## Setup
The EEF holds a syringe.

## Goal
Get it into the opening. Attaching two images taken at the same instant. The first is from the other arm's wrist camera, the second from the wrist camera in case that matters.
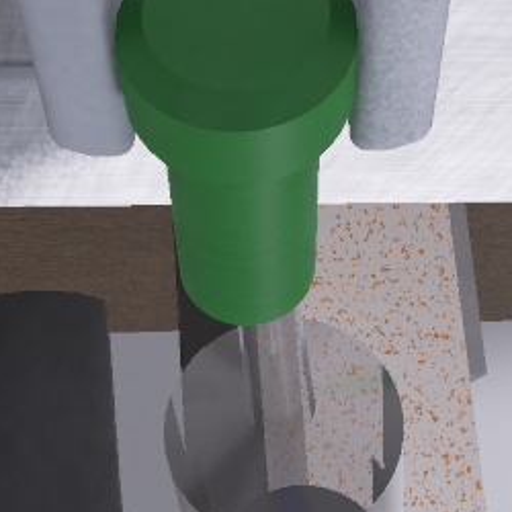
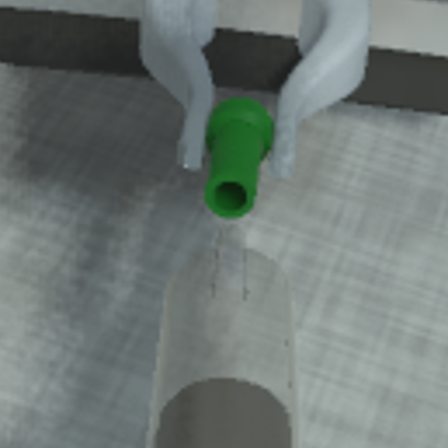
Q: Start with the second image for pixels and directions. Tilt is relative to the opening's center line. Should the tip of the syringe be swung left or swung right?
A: It should be swung right.
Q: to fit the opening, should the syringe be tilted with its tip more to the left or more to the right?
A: right
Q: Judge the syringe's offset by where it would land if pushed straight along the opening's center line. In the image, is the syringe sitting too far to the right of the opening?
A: Yes
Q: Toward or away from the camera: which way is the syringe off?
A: Away from the camera
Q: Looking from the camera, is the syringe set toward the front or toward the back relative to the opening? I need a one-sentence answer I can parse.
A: It is set toward the back.
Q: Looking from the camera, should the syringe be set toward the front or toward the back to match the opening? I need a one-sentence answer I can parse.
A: It should be set toward the front.
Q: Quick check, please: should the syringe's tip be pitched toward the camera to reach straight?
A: Yes
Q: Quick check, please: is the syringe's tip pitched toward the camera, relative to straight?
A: No
